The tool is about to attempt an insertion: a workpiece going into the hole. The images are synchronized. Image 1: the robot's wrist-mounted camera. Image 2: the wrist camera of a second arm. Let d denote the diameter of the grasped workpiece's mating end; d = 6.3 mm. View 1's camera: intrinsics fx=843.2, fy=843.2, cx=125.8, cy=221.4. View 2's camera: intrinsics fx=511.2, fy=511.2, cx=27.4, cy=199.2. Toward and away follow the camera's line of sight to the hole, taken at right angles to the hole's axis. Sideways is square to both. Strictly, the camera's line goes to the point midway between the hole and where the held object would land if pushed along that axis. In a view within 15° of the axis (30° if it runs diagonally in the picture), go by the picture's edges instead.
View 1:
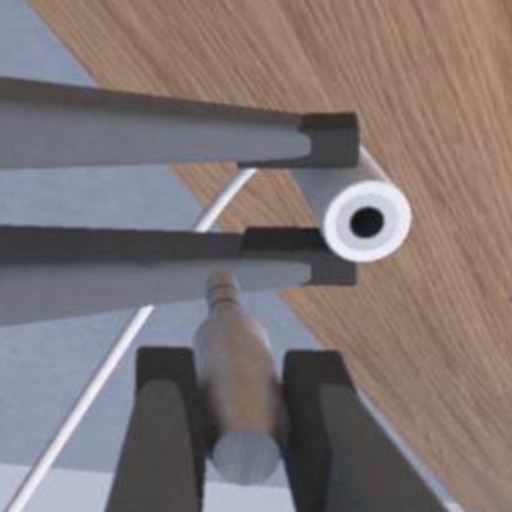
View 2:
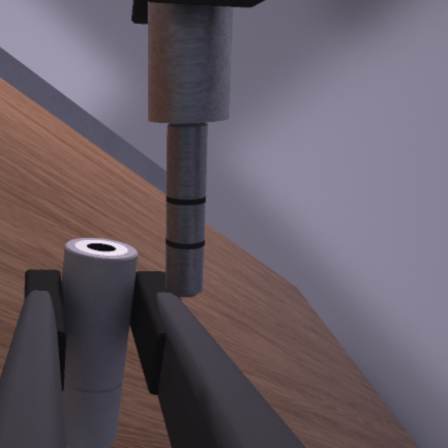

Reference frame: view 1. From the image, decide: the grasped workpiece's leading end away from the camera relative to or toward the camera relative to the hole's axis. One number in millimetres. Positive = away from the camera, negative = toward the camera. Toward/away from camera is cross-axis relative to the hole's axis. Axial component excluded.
0.3
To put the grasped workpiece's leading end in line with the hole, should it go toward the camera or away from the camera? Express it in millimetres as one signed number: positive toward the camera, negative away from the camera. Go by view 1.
0.3
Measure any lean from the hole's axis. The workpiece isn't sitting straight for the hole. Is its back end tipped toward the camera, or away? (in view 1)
Toward
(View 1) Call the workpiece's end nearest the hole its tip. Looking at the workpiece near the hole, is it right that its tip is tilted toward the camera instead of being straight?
No
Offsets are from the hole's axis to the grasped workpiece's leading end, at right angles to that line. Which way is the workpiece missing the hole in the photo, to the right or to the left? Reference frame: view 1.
It's missing it to the left.
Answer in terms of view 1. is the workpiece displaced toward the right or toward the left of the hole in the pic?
toward the left
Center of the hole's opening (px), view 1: (366, 222)
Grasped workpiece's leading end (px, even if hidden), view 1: (221, 284)
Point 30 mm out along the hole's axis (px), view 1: (414, 294)
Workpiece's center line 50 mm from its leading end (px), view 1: (238, 405)
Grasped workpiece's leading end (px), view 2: (183, 292)
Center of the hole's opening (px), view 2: (101, 247)
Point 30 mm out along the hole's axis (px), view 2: (114, 115)
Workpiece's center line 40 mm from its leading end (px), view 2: (188, 54)
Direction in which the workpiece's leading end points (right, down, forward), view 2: [0.05, 0.97, 0.24]
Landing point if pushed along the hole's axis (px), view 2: (183, 298)
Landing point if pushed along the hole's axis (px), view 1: (220, 281)
